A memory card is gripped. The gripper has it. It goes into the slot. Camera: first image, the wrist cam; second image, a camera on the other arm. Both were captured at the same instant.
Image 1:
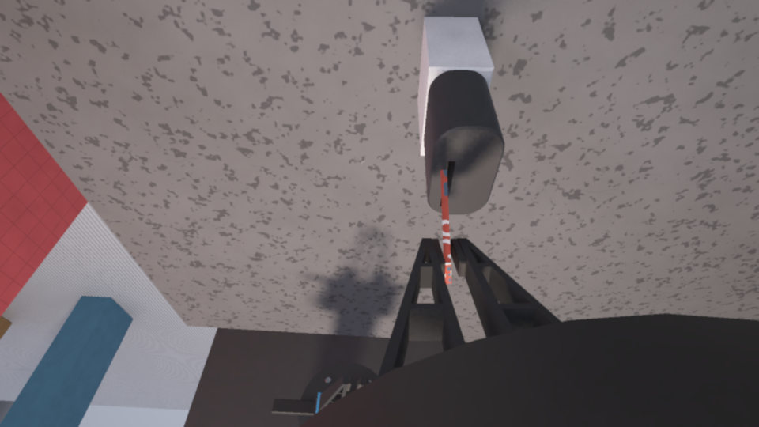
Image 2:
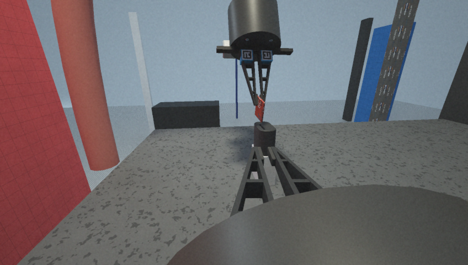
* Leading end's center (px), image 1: [444, 186]
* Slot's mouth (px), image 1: [447, 185]
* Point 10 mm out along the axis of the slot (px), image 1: [449, 204]
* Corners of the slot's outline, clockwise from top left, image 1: [447, 161], [455, 161], [447, 206], [439, 206]
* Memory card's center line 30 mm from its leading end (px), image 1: [447, 269]
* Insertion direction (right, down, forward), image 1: [0.03, -0.75, 0.66]
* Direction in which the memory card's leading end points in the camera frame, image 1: [0.03, -0.91, 0.42]
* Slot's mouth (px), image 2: [262, 126]
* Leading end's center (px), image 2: [258, 118]
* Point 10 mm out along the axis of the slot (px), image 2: [262, 120]
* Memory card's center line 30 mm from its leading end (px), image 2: [260, 100]
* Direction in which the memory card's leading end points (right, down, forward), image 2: [-0.02, 0.81, 0.59]
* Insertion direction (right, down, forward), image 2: [0.01, 0.94, 0.34]
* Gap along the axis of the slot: 10.5 mm
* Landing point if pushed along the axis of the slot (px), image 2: [258, 125]
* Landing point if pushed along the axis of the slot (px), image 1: [442, 167]
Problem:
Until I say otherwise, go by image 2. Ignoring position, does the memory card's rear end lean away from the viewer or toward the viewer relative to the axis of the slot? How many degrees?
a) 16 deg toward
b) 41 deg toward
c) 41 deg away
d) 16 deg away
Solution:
a
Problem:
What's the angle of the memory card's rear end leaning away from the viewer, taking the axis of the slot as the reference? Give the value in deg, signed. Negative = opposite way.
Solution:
-16
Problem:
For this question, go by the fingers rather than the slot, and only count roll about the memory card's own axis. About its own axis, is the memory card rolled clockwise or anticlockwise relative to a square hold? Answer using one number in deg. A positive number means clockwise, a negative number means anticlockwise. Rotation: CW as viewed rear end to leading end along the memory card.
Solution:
-10
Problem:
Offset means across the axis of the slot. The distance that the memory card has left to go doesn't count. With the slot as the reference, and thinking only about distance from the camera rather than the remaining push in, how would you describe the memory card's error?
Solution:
Further from the camera than the target
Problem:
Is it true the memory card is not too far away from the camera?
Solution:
No
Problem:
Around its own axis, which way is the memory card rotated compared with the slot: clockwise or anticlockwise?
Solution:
Anticlockwise
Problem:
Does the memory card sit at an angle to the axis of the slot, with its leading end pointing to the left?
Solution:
Yes
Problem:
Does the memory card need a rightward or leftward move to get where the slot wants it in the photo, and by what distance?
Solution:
Rightward, 5.6 mm
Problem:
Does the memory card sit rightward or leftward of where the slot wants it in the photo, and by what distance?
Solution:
Leftward, 5.6 mm
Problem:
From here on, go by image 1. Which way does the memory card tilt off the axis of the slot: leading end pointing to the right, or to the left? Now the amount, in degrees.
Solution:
Right, 4 deg
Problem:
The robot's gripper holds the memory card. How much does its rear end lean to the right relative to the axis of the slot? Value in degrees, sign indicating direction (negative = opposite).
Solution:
-4
